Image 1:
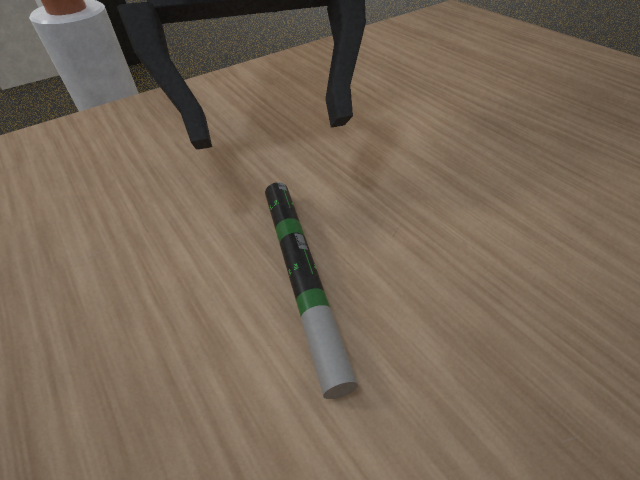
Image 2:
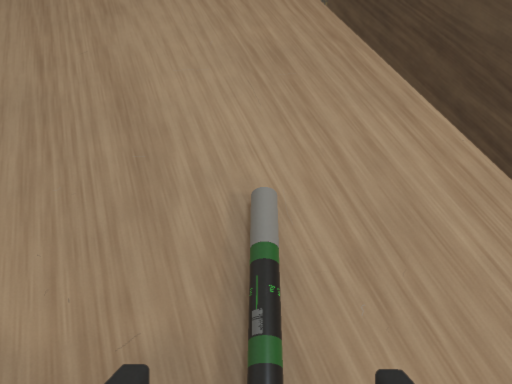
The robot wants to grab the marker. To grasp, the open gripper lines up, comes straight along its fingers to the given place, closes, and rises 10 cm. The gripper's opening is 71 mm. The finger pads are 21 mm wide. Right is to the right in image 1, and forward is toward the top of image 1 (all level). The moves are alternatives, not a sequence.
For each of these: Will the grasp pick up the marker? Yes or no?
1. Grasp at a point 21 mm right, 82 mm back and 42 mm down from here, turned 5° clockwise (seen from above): Yes
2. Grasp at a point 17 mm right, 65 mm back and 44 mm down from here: Yes
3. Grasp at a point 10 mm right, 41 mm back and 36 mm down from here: No
